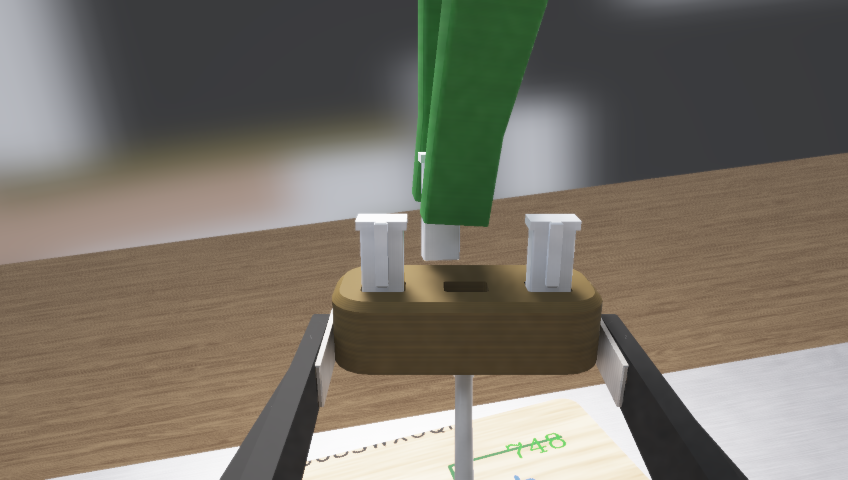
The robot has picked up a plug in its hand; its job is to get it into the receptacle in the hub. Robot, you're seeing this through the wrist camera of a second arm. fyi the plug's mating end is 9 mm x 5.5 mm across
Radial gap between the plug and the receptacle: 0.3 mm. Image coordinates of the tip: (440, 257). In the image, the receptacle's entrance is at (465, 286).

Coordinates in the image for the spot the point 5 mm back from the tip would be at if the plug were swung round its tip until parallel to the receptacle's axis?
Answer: (440, 238)

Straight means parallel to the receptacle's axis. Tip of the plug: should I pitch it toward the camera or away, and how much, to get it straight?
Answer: Away, 3°

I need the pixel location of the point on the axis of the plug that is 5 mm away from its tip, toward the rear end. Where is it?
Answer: (440, 238)

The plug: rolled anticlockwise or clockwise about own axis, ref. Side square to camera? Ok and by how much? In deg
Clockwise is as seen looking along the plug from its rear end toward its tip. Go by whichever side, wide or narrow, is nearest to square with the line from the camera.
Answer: 9° anticlockwise

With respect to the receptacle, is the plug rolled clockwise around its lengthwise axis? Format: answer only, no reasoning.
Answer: no

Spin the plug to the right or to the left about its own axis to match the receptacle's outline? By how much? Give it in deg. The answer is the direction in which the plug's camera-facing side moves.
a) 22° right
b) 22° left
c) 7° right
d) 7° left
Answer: d

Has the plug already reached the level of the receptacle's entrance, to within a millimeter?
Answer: yes

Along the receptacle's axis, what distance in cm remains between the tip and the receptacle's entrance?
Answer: 0.03 cm

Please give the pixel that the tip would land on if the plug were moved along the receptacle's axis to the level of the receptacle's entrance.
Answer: (440, 259)

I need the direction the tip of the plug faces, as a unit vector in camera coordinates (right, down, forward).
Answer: [0.00, 0.97, 0.24]

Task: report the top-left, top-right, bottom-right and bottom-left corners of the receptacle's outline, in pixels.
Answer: (443, 281), (486, 281), (489, 291), (444, 291)

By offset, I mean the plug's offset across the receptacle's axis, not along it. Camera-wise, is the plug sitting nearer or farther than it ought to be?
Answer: farther

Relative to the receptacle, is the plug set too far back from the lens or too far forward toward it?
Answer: Too far back from the lens, 17.8 mm.

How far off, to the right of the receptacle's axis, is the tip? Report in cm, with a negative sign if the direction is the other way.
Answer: -0.61

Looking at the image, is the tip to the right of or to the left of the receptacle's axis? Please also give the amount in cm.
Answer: 0.61 cm left
